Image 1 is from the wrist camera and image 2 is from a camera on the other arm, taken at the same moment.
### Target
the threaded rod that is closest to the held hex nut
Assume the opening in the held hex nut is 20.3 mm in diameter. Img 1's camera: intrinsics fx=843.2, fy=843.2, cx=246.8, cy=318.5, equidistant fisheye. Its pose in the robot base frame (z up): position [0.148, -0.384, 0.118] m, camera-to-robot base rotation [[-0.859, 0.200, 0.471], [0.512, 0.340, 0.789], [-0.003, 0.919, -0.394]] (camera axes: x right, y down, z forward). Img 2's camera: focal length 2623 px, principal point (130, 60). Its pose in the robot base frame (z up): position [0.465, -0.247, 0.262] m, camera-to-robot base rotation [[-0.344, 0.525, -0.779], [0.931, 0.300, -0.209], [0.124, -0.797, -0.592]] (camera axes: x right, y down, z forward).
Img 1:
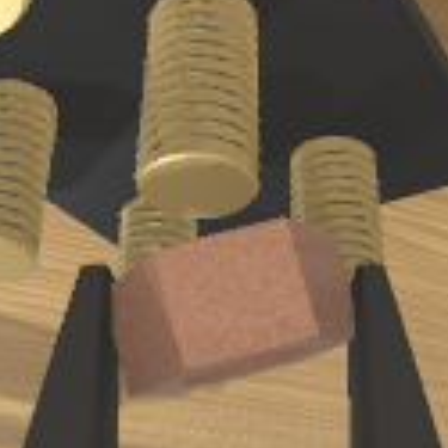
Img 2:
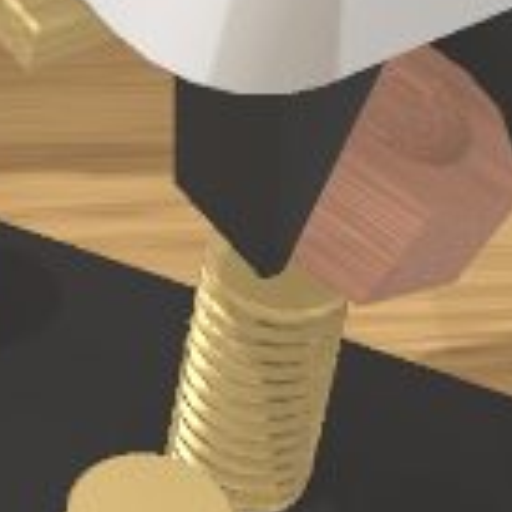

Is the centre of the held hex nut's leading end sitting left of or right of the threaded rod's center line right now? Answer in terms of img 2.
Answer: right

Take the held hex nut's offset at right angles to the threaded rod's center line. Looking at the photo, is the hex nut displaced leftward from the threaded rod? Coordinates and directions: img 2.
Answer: No

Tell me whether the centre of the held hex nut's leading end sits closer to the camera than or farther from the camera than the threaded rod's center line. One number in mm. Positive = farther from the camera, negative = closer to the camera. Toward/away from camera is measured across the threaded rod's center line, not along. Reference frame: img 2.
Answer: 0.9

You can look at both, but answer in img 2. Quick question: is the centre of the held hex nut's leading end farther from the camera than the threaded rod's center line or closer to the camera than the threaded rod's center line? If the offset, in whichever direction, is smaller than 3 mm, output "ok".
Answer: ok

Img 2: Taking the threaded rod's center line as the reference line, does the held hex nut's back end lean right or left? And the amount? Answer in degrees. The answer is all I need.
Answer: 20 deg right
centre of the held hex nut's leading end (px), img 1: (219, 260)
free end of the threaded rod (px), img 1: (196, 190)
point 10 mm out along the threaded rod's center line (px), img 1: (194, 246)
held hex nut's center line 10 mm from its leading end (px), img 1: (235, 322)
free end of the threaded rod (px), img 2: (279, 261)
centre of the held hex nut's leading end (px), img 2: (330, 199)
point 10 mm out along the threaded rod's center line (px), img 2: (292, 201)
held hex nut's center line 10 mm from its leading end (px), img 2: (371, 144)
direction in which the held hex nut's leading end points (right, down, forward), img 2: [-0.47, 0.70, 0.54]
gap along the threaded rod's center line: 10.8 mm
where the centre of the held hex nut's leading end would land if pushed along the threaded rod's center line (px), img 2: (316, 265)
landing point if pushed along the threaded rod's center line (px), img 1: (220, 200)

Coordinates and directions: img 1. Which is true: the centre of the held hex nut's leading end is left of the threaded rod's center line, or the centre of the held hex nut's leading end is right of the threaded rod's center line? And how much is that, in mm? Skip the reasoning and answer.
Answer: 3.8 mm right

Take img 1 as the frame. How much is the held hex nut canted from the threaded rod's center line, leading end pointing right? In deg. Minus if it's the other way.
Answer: -16

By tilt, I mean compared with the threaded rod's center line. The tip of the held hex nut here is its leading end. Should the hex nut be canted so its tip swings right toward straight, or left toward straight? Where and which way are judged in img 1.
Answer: Right
